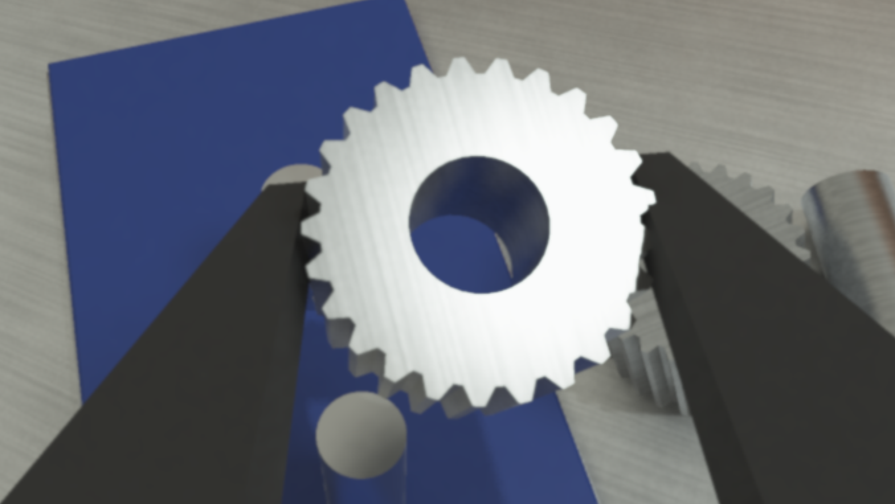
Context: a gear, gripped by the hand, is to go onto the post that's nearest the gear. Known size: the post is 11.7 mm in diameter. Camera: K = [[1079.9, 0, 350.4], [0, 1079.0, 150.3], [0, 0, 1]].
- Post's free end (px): (361, 434)
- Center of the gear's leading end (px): (454, 271)
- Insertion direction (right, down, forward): [0.04, 0.59, 0.80]
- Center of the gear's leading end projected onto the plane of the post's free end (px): (444, 391)
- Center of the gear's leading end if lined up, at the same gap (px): (353, 320)
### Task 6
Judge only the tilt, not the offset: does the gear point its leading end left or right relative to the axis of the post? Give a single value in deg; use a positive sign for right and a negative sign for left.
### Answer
-2.7
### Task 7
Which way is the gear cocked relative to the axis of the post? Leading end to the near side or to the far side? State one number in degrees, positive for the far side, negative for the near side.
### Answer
20.0
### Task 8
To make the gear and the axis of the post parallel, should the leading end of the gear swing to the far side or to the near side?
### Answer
Near side
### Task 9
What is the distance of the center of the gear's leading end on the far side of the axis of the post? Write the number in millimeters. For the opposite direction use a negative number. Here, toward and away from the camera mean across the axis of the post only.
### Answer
6
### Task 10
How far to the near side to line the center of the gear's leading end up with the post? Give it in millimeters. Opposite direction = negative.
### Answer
6
